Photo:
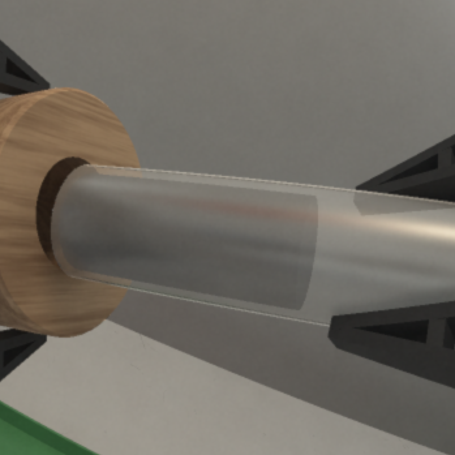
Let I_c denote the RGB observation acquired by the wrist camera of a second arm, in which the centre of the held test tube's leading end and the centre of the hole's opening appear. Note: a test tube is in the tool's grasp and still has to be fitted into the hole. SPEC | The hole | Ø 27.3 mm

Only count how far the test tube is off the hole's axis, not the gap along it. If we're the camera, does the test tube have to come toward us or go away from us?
away from us

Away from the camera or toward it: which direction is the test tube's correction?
Away from the camera.

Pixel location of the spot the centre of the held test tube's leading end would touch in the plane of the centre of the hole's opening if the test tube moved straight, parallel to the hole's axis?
(71, 220)

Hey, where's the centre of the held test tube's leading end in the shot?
(81, 221)

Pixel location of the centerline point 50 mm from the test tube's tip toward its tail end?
(300, 252)

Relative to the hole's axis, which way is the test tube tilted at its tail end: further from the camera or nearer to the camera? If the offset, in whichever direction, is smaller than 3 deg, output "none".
Further

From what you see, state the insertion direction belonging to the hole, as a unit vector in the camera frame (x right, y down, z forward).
[-0.82, -0.04, 0.57]

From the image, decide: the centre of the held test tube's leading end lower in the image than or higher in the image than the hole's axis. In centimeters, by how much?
Lower, 0.15 cm

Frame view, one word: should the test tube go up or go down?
up

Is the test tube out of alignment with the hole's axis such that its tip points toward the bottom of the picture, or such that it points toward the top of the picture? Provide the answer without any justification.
Up

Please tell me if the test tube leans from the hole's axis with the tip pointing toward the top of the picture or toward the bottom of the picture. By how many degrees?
Up, 6 deg

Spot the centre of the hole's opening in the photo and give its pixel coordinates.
(75, 214)

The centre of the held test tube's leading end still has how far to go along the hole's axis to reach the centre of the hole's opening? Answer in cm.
0.29 cm

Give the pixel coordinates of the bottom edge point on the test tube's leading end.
(76, 271)

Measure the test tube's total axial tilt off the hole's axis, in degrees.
8 deg
